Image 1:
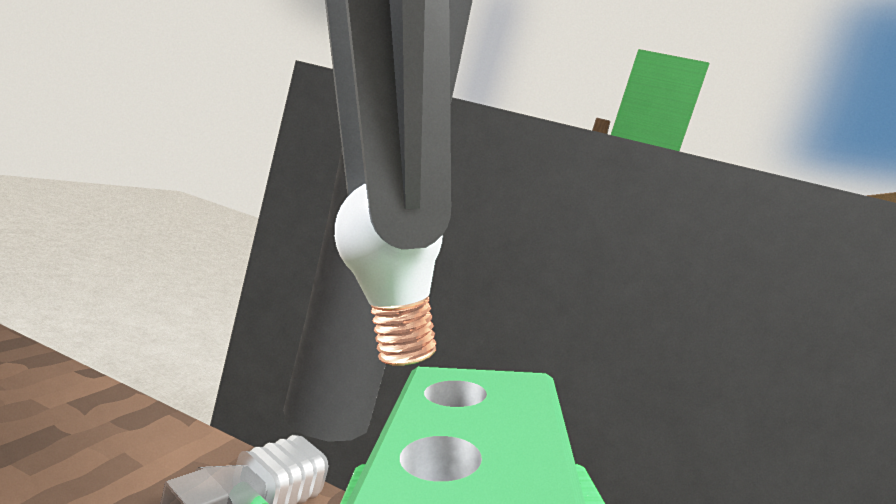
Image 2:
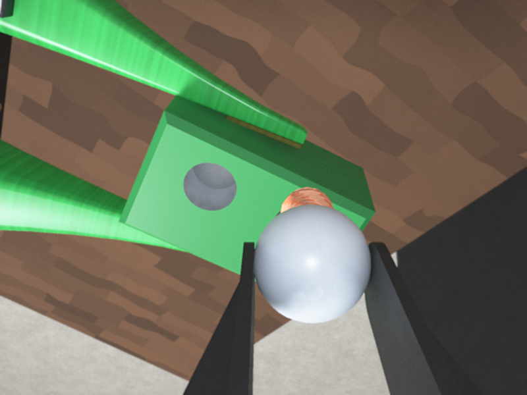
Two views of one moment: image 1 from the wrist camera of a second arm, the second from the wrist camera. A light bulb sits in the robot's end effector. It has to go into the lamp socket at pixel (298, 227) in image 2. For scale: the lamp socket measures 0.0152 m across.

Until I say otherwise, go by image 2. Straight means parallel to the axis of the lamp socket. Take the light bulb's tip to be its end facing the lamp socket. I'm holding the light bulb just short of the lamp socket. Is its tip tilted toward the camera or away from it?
Away from the camera.
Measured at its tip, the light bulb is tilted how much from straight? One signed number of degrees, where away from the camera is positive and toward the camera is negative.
+8°
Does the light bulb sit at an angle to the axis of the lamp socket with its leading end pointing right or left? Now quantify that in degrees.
left, 1°
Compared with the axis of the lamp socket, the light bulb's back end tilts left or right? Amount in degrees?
right, 1°
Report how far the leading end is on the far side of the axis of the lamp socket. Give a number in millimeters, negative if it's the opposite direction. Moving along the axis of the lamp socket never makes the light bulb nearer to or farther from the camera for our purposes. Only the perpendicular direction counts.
-11
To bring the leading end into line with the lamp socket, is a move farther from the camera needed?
yes
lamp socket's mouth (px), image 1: (455,392)
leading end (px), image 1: (407,354)
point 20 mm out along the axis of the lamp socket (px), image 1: (456,312)
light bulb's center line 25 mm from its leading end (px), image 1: (392,251)
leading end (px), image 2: (307,211)
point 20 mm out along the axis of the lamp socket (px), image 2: (298,268)
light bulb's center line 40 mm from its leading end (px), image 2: (313,289)
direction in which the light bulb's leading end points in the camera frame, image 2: [0.06, -0.33, 0.94]
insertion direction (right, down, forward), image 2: [0.06, -0.47, 0.88]
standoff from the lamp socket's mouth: 10 mm
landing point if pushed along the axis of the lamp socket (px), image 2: (306,193)
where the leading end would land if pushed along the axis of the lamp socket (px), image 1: (407,395)
